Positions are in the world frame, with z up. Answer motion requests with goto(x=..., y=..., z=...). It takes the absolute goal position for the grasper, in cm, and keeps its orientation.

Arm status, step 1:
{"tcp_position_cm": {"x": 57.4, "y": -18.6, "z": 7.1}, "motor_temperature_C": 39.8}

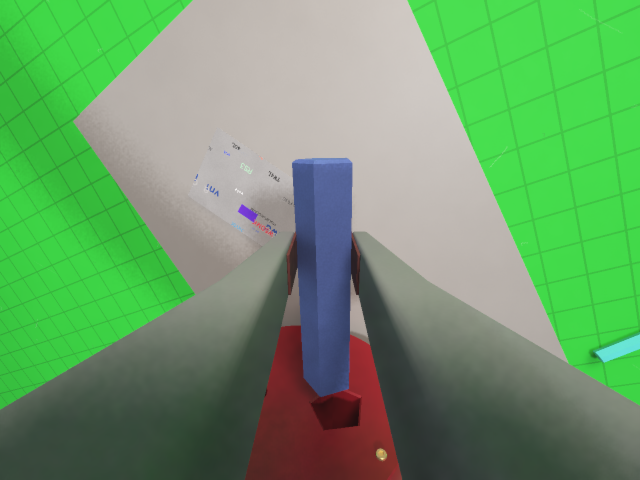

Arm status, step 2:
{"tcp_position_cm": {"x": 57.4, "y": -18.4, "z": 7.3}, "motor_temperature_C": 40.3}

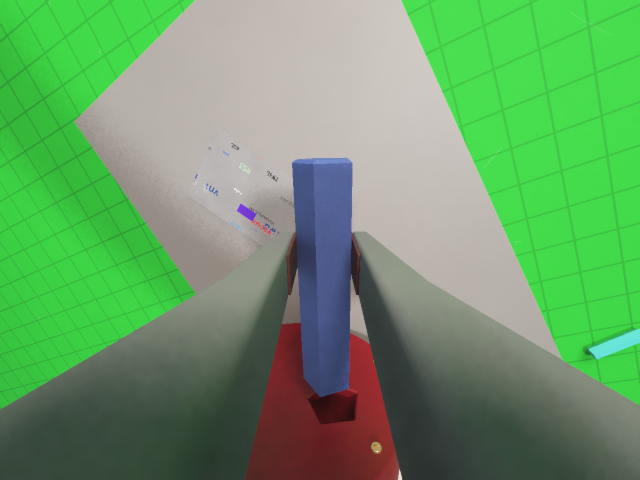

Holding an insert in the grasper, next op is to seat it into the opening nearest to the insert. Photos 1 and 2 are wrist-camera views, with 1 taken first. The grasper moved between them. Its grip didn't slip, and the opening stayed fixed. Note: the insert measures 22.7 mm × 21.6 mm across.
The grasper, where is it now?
{"x": 57.4, "y": -18.4, "z": 7.3}
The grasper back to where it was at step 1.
goto(x=57.4, y=-18.6, z=7.1)
